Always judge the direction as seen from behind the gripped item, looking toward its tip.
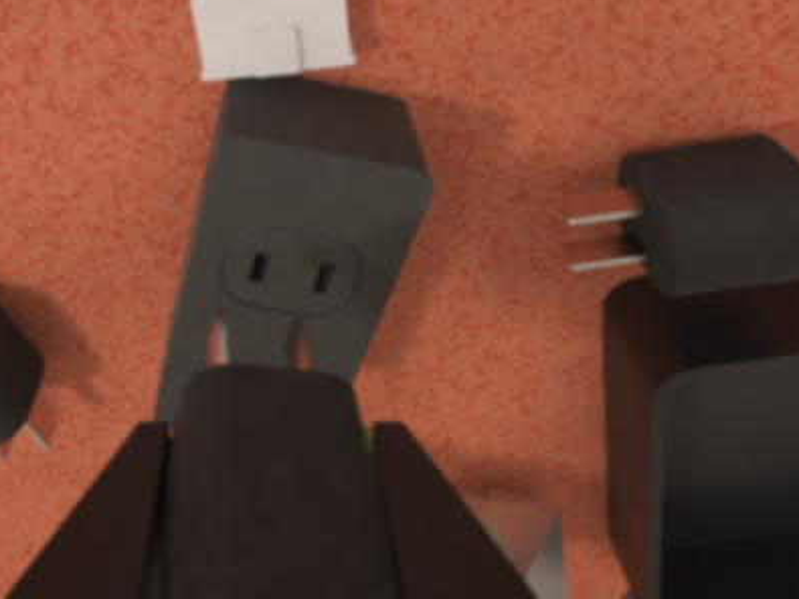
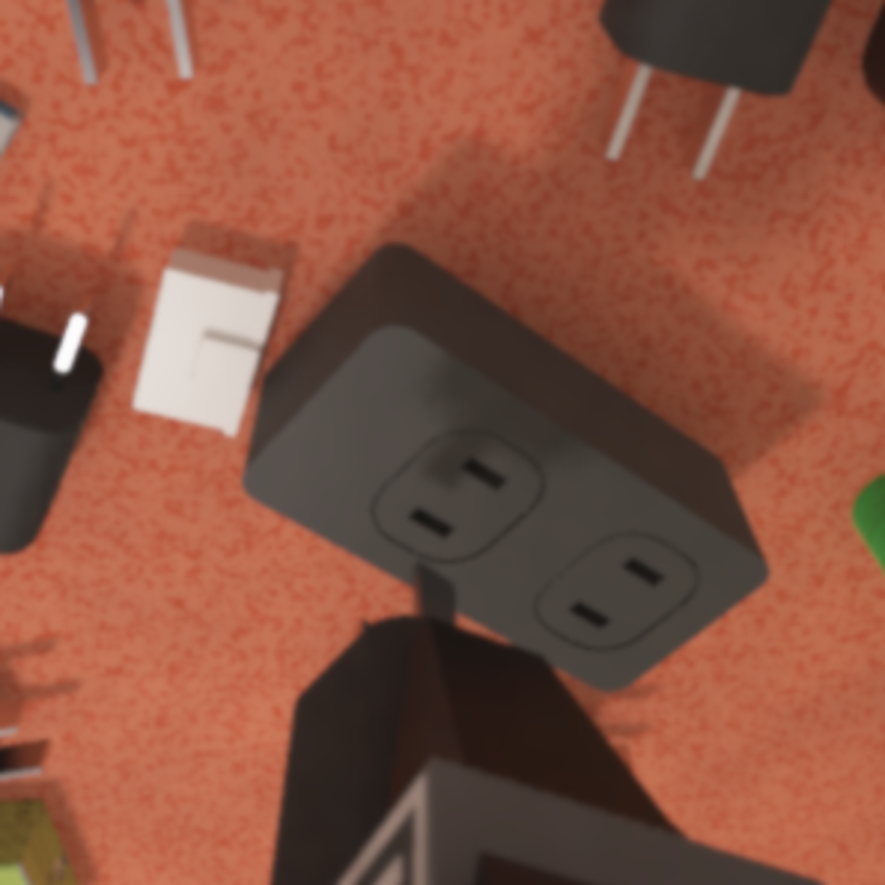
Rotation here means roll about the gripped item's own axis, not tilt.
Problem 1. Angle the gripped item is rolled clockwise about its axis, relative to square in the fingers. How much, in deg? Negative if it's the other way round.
13

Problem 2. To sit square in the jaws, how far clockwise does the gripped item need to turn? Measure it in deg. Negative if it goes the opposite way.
-13

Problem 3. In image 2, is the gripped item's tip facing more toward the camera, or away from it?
away
